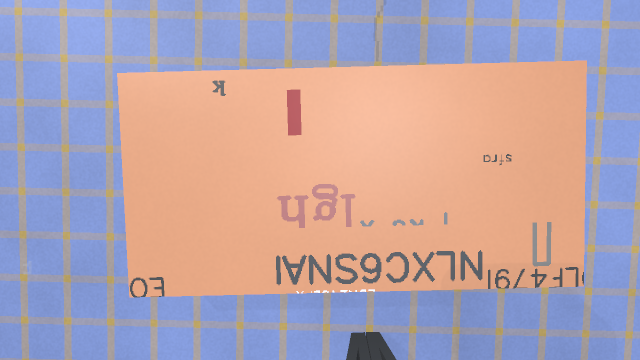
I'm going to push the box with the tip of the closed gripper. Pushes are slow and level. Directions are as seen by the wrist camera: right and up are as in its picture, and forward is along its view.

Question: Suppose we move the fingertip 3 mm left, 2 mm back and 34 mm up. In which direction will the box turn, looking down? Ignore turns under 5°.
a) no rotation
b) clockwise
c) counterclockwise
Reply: a

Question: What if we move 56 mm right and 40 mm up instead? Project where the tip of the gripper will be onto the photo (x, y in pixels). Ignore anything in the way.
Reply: (581, 191)
